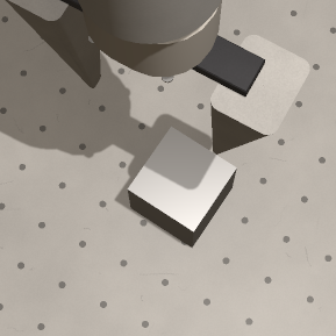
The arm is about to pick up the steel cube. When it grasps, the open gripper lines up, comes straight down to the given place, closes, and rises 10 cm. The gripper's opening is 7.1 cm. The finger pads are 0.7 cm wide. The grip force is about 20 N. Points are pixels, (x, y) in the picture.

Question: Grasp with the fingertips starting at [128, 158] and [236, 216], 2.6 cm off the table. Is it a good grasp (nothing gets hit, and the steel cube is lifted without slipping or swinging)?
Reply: Yes.
